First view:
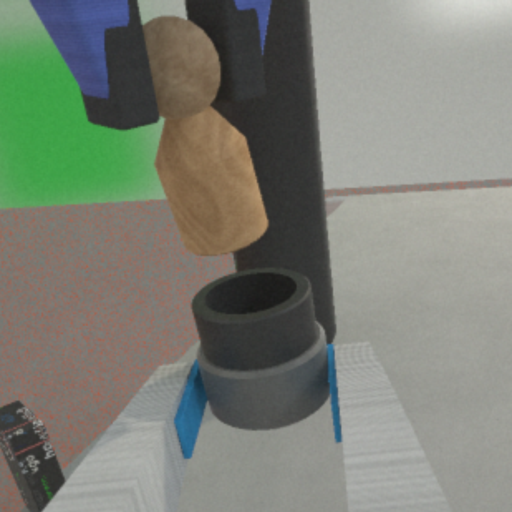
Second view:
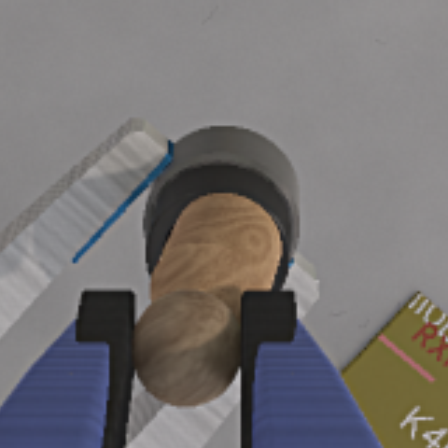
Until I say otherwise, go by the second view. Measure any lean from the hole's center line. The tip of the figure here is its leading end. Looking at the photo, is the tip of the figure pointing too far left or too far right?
It's pointing too far right.

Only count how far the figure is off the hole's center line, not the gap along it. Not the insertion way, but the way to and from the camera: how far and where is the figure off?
7.5 mm too close to the camera

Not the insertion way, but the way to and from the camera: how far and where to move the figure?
7.5 mm farther from the camera

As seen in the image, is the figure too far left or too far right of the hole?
Too far right

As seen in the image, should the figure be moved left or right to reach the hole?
Left

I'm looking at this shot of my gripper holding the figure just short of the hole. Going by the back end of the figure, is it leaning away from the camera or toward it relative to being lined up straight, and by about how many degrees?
Away from the camera, 3°

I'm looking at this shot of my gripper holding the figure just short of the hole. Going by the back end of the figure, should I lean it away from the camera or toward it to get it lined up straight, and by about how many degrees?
Toward the camera, 3°
